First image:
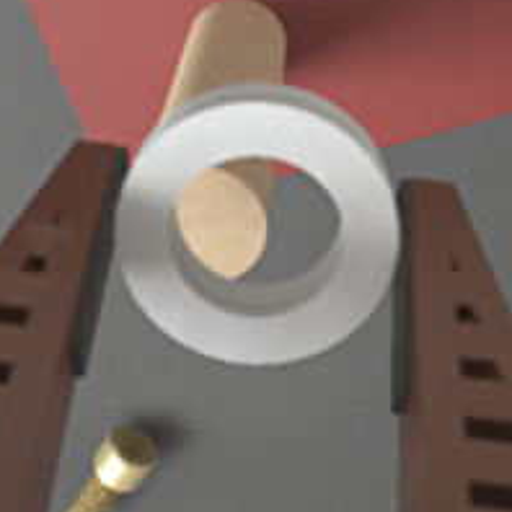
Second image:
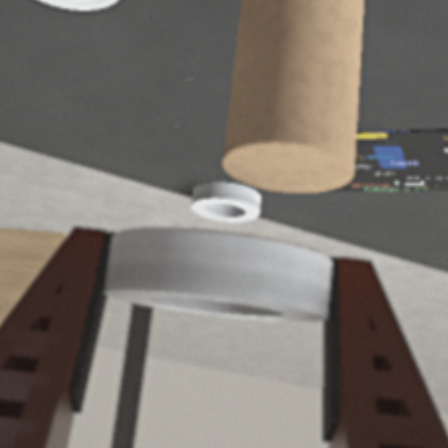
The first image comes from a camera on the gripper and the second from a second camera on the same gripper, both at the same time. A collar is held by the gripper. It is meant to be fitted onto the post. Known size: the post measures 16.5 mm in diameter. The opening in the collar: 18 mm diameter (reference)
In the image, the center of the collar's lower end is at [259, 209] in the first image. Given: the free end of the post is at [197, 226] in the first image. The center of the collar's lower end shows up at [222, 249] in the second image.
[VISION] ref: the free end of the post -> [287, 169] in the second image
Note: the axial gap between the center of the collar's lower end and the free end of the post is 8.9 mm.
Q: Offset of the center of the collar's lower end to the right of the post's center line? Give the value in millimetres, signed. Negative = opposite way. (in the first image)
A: 6.6
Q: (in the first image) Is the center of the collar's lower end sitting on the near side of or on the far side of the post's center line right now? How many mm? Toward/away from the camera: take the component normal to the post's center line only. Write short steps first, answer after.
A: The first image: leading end at [259, 209], post at [197, 226]
The second image: leading end at [222, 249], post at [287, 169]
Let g be the gap along the axis, d the offset away from the first image's camera, and s the offset to the right in the first image
s ≈ 6.6 mm
In the first image it looks -3.2 mm out along the axis: 0.53 g + 0.85 d - 0.04 s = -3.2
In the second image it looks 11.2 mm out along the axis: 0.93 g - 0.37 d - 0.05 s = 11.2
Solving: g = 8.8 mm, d = -9.0 mm
Answer: 9.0 mm to the near side
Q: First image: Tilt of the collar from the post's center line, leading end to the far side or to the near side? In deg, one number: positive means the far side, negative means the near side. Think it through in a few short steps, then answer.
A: Leading end at [259, 209]
10 mm back along its center line: [254, 248]
If it were straight, that would be at [253, 259]
The difference has a component of 10.8 px to the near side
At about 8.54 px/mm, that's 10.8 / 8.54 = 1.3 mm
Its back end leans asin(1.3 / 10) = 7° that way, so its leading end points to the far side
Answer: 7
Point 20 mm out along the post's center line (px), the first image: [175, 328]
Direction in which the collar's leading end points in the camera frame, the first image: [0.04, -0.28, 0.96]
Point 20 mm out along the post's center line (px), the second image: [274, 327]
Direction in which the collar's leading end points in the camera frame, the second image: [0.11, -0.97, 0.23]
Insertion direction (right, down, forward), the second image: [0.11, -0.93, 0.35]
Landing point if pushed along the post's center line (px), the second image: [229, 186]
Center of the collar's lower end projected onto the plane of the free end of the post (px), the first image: [264, 170]
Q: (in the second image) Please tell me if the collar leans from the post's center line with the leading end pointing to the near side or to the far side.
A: Near side
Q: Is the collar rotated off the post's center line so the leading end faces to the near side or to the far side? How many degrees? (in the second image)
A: 7° to the near side
